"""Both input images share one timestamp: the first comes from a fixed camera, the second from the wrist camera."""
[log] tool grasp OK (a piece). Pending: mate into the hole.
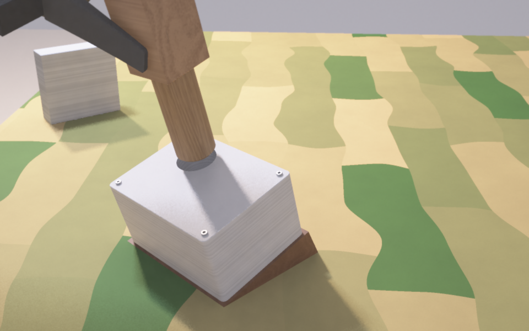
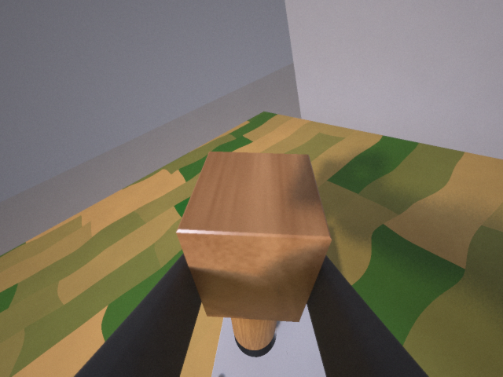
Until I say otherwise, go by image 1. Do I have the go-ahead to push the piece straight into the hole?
No. Move the piece 1.5 mm to the left and 0.6 mm further from the camera. Then slide it straight in.
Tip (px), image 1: (196, 151)
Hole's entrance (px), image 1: (196, 158)
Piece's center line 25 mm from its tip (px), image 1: (186, 120)
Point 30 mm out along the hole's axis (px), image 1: (184, 121)
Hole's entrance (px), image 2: (255, 330)
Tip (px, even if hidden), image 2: (254, 324)
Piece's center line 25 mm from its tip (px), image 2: (254, 309)
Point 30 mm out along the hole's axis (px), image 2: (255, 312)
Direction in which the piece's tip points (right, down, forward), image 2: [0.00, 0.77, 0.64]
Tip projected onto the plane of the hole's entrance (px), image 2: (254, 327)
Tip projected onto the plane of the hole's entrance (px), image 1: (198, 158)
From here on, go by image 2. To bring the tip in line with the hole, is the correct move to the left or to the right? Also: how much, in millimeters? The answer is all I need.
0.9 mm right
